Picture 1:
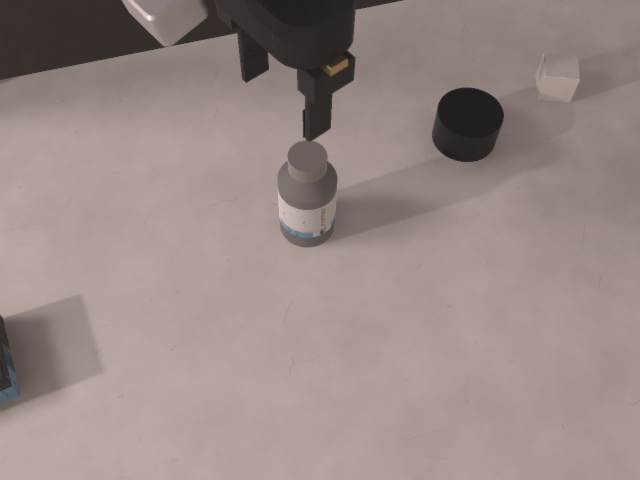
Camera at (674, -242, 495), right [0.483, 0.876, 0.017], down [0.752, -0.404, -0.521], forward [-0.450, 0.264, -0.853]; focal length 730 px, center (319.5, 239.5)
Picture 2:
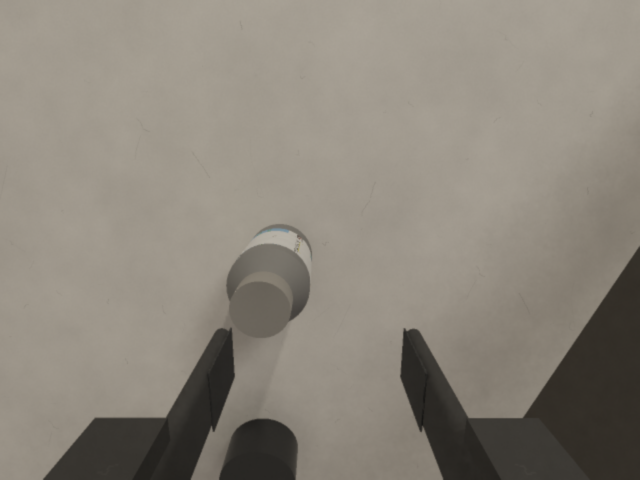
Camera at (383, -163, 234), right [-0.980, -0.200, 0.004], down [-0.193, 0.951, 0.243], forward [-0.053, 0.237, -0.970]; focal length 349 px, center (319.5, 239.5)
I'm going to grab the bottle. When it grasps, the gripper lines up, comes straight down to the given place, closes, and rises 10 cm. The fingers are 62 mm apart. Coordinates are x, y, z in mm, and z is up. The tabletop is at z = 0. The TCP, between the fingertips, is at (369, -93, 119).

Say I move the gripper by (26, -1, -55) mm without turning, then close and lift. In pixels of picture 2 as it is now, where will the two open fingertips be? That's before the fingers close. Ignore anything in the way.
(207, 283) and (327, 283)

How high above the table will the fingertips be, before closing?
65 mm

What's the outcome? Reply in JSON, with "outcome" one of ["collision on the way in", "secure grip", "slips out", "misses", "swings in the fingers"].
{"outcome": "secure grip"}

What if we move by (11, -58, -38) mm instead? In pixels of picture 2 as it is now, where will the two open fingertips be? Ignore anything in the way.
(247, 181) and (390, 182)

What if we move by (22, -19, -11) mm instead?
(189, 283) and (351, 283)
